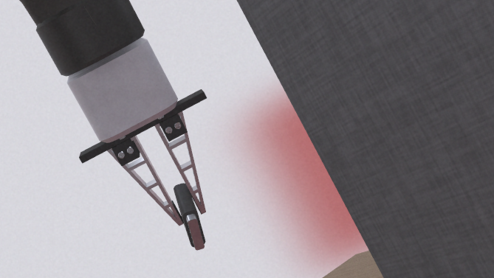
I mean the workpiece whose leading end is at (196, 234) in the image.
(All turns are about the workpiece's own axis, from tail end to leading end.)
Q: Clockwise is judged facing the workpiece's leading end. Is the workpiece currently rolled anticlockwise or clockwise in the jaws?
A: clockwise

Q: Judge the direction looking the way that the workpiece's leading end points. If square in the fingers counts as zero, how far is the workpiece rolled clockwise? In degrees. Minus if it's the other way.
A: -11
